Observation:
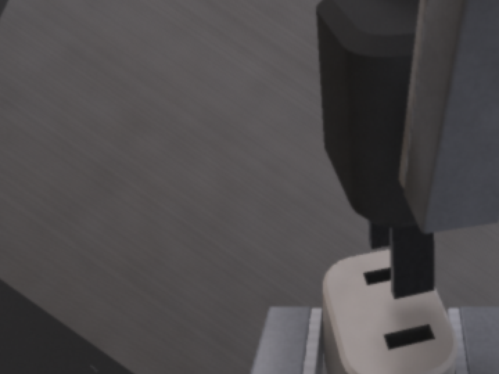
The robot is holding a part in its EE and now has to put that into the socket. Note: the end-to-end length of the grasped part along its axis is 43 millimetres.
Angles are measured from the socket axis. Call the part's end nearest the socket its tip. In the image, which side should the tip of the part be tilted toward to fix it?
Left
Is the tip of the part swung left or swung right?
It's swung right.
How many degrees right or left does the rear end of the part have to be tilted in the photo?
4° right.
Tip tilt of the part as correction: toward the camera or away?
As correction, the tip should be tilted 10° away from the camera.
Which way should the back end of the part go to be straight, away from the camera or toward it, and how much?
Toward the camera, 10 degrees.
